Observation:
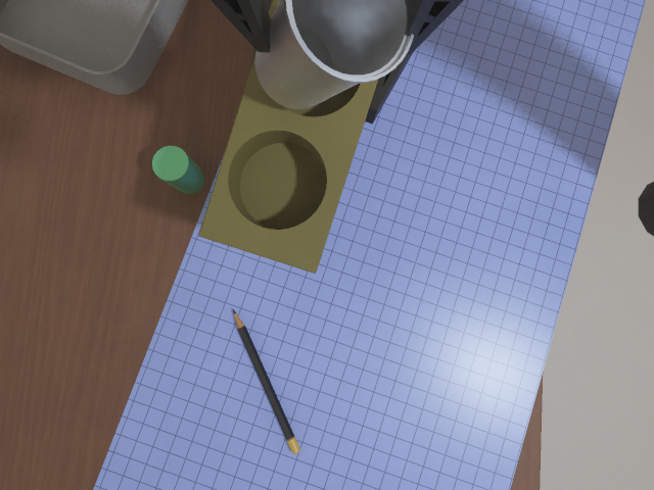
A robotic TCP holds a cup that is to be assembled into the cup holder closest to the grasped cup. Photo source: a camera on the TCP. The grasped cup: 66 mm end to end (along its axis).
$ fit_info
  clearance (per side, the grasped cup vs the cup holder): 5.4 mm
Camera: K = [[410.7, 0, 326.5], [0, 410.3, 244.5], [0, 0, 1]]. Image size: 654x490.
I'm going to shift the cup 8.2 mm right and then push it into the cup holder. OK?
Not yet. Tilt the cup's tail end 19.6° left and 9.5° away from the camera, pivoting on its tip. Then make that move, and slide it straight in.
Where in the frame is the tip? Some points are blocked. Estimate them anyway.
x=295, y=66
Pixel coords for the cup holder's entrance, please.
x=313, y=66
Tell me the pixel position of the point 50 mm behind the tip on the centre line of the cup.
x=335, y=26
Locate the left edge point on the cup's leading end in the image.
x=255, y=69
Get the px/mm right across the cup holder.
2.1
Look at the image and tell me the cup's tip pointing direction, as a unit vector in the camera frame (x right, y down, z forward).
[-0.35, -0.12, 0.93]
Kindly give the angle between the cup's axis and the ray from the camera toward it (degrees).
22.4°
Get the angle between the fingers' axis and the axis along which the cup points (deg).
21.7°
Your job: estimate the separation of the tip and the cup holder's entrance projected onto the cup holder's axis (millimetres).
10.9 mm
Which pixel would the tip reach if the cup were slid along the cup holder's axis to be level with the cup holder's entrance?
x=297, y=76
